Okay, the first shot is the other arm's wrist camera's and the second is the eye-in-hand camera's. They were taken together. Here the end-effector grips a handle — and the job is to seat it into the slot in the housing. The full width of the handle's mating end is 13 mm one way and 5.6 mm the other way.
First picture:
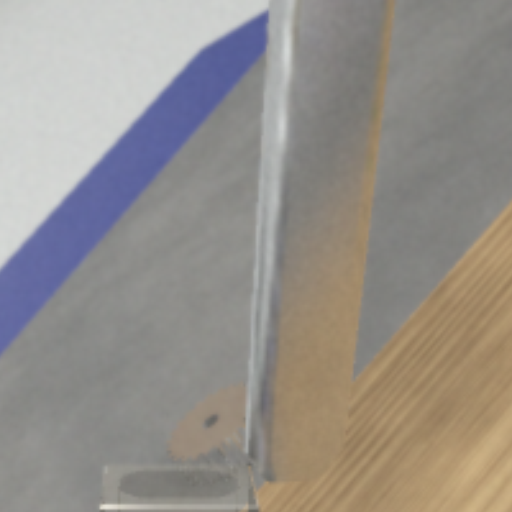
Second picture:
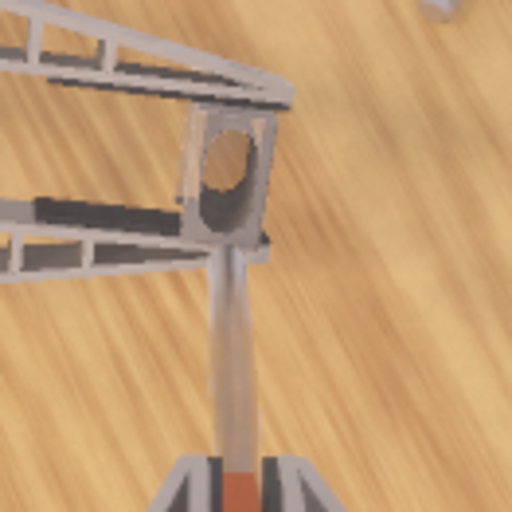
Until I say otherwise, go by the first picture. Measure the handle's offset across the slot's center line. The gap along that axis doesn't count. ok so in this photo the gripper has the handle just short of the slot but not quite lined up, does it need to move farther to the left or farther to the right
farther to the left
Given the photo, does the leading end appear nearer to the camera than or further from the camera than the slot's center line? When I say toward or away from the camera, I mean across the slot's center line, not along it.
Further
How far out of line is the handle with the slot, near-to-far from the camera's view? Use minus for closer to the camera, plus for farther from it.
+3.6 mm
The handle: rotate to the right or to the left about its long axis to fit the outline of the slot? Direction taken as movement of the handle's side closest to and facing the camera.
Left
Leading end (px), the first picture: (291,475)
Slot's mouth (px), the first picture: (178,483)
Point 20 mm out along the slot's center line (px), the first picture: (181,329)
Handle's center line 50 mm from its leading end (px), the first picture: (329,36)
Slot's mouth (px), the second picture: (228,182)
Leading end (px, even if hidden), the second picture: (227,280)
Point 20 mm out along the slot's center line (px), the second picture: (230,209)
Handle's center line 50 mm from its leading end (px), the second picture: (233,383)
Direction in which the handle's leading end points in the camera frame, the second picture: [0.01, -0.37, 0.93]
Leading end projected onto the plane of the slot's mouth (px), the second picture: (227,280)
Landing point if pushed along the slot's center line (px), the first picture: (291,476)
